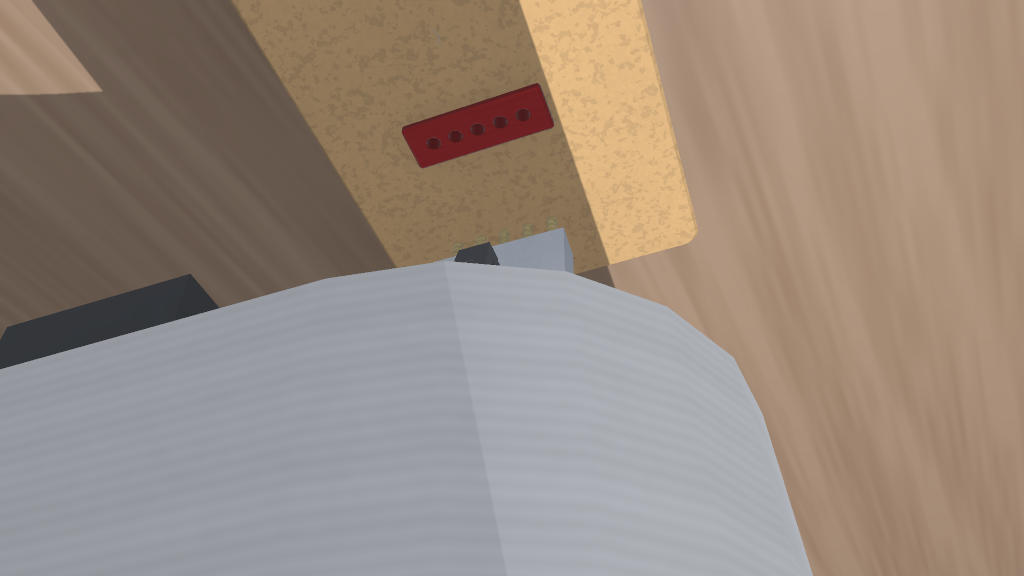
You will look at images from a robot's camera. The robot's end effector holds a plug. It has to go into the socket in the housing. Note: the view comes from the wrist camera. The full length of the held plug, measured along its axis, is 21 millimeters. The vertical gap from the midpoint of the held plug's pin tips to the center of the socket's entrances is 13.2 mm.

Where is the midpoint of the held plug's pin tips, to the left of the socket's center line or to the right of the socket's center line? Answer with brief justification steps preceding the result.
Leading end at (504, 233), socket at (477, 130)
Gap along the axis ≈ 13.2 mm
Pushed straight in, it lands at (502, 177)
Its miss has a component of 23.2 px to the right
Scale that way ≈ 6.67 px/mm
Offset = 23.2 / 6.67 = 3.5 mm
Final answer: Right
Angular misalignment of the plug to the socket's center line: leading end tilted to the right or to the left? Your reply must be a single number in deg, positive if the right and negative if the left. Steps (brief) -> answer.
Leading end at (504, 233)
10 mm back along its center line: (501, 272)
If it were straight, that would be at (506, 282)
The difference has a component of 5.2 px to the left
At about 7.53 px/mm, that's 5.2 / 7.53 = 0.7 mm
Its rear end leans asin(0.7 / 10) = 4° that way, so its leading end points to the right
Final answer: +4
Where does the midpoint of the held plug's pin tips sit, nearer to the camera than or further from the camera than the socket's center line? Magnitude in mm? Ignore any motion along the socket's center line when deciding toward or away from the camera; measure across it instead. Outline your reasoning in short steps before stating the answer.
Leading end at (504, 233), socket at (477, 130)
Gap along the axis ≈ 13.2 mm
Pushed straight in, it lands at (502, 177)
Its miss has a component of 47.3 px further from the camera
Scale that way ≈ 5.52 px/mm
Offset = 47.3 / 5.52 = 8.6 mm
Final answer: Further, 8.6 mm
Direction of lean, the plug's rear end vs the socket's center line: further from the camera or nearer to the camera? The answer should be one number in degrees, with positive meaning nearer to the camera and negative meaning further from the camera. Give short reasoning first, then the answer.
If it were straight, the plug would be seen about 41° from end-on
It's seen about 31° from end-on
Its rear end leans 41 - 31 = 10° nearer to the camera, so its leading end points further from the camera
Final answer: +10
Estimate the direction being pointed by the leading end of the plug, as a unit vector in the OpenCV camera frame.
[0.04, -0.57, 0.82]
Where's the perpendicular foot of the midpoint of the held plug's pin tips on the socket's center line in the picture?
(478, 185)
